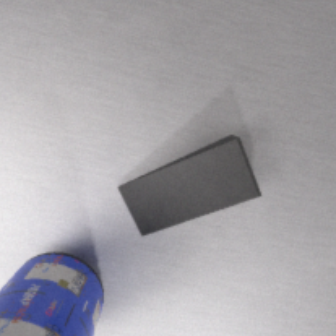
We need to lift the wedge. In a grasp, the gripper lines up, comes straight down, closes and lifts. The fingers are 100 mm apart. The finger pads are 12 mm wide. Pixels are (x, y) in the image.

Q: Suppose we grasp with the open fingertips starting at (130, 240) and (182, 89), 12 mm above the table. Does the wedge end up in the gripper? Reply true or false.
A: false
